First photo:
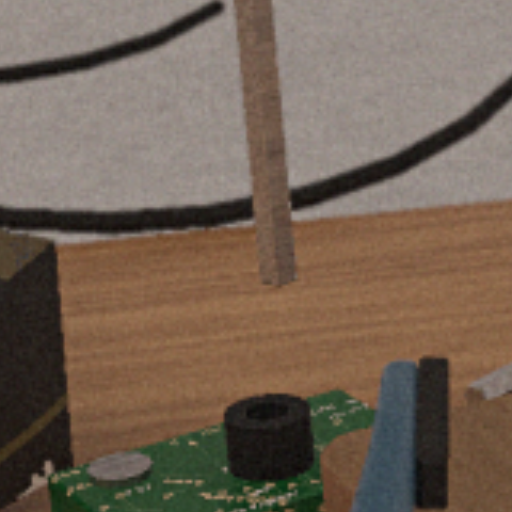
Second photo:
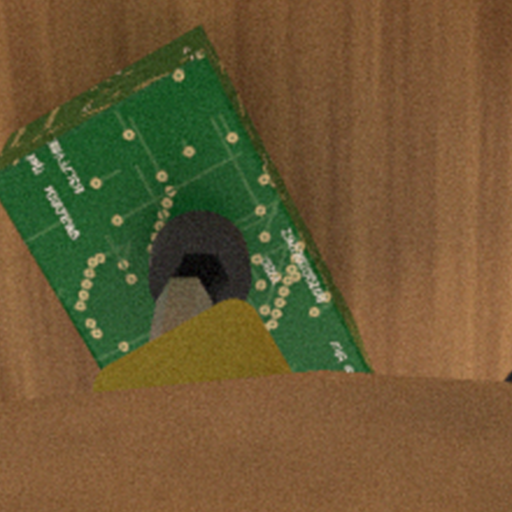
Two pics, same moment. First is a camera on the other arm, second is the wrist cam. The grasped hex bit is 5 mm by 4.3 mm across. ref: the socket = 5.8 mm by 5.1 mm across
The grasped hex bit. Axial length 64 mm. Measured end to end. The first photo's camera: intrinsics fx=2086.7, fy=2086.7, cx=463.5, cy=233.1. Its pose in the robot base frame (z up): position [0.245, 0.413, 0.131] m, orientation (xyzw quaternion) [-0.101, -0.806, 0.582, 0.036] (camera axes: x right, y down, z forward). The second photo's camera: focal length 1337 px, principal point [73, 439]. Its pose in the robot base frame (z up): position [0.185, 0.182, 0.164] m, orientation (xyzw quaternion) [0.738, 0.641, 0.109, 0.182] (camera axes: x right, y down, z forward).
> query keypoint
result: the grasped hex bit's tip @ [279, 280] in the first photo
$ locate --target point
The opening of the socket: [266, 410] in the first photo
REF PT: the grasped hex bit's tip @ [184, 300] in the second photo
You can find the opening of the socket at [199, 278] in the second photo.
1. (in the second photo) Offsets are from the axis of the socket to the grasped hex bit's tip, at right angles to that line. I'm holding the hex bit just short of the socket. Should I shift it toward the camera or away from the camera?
I should shift it away from the camera.
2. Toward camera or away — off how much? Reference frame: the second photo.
2.9 mm toward the camera.
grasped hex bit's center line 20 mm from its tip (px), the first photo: [264, 118]
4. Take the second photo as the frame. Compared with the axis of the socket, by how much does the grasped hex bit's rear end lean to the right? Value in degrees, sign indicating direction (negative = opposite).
-2.6
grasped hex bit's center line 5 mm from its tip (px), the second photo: [181, 318]
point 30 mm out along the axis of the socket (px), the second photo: [205, 387]
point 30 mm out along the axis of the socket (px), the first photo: [243, 175]
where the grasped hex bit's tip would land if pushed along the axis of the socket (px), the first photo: [290, 403]
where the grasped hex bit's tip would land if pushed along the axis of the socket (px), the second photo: [183, 251]
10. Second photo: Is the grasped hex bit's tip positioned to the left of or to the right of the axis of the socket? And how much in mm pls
left, 1.6 mm
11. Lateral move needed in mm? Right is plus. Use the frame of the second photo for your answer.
1.6 mm
